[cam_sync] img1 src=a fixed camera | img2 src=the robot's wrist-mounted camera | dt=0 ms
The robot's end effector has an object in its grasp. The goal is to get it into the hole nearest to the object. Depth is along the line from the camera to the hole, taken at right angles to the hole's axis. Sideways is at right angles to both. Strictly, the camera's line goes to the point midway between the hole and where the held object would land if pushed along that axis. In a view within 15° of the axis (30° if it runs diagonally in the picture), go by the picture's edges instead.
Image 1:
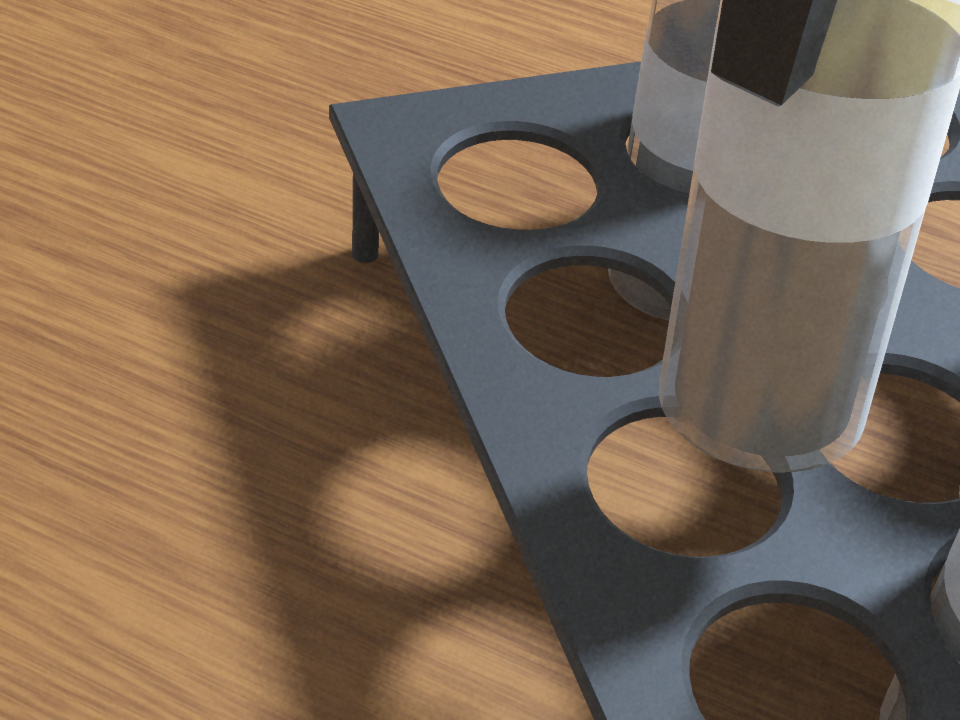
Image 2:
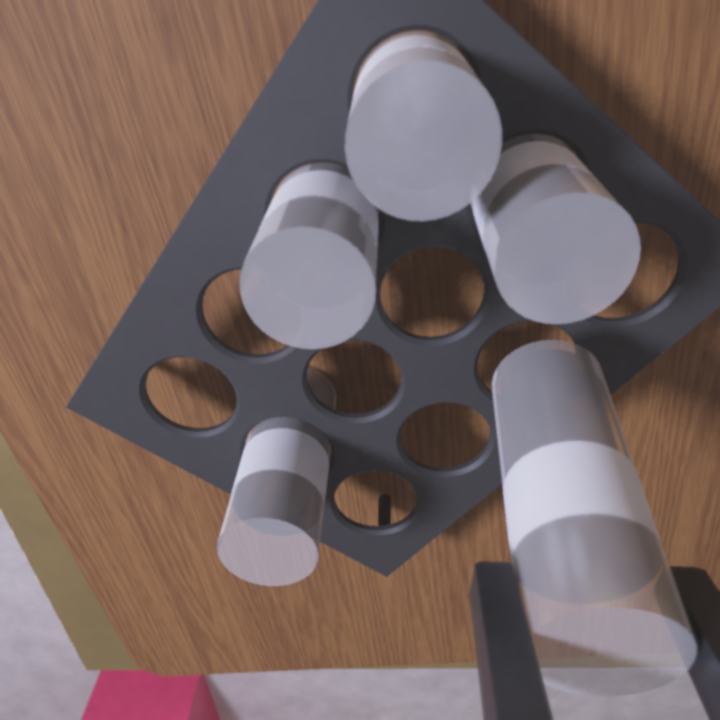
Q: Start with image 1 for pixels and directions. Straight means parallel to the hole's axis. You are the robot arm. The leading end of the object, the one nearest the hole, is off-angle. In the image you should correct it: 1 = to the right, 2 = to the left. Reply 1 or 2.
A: 2

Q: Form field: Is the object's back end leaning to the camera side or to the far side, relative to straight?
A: The back end leans 4.4° to the far side.

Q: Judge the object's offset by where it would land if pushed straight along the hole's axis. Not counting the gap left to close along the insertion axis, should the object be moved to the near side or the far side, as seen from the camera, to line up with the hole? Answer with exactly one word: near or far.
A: far

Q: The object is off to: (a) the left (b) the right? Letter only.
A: b

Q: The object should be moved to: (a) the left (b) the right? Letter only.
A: a
